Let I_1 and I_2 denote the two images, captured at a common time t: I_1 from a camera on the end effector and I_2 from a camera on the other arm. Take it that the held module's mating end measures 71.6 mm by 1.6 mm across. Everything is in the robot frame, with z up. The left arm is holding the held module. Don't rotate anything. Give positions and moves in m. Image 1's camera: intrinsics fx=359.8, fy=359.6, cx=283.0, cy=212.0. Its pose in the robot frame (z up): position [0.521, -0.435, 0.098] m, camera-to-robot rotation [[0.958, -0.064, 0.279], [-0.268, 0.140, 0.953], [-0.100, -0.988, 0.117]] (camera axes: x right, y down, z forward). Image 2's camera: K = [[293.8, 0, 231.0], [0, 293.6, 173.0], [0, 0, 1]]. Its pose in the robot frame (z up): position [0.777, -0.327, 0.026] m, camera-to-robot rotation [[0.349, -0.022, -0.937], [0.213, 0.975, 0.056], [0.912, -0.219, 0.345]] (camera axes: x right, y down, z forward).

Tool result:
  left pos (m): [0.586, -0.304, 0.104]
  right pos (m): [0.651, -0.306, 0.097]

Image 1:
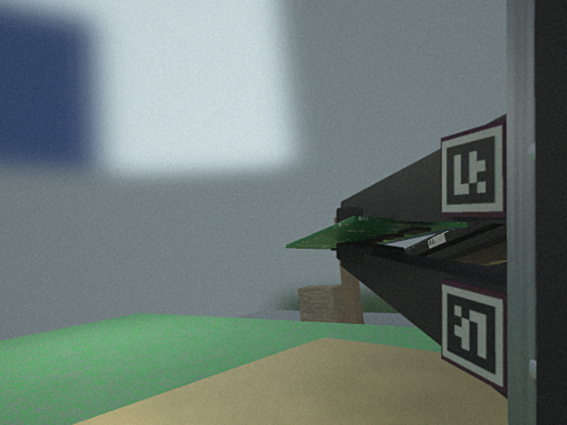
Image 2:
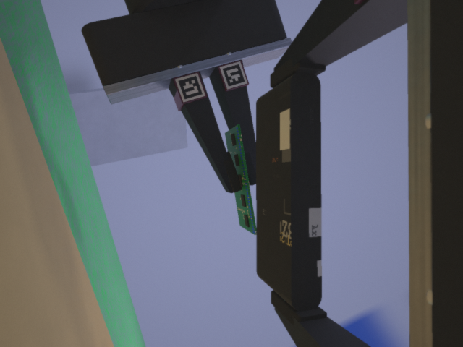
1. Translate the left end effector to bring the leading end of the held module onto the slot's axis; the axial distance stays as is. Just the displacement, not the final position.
[0.000, 0.000, 0.000]
